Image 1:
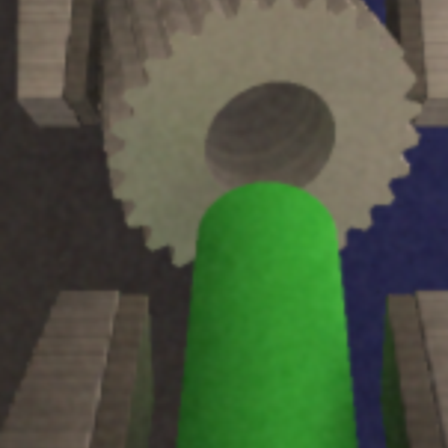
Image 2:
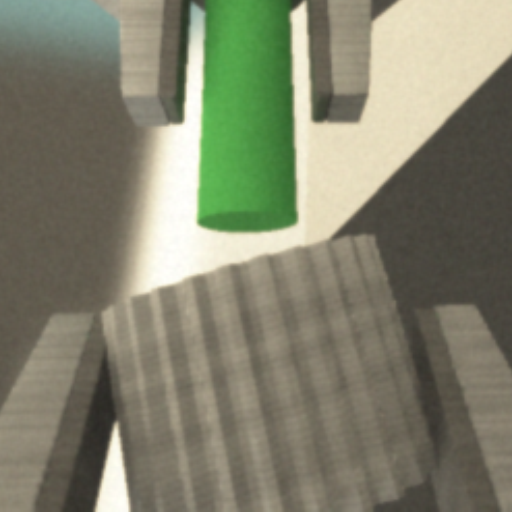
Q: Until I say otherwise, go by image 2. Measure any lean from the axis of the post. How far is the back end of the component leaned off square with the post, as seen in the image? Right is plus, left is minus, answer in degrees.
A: 14.1°
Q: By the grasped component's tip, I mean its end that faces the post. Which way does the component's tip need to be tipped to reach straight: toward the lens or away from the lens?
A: Away from the lens, by 2.8°.
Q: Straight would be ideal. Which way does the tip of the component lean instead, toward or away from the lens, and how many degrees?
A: Toward the lens, 2.8°
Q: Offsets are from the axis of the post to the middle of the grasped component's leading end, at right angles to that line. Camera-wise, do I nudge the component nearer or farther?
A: farther
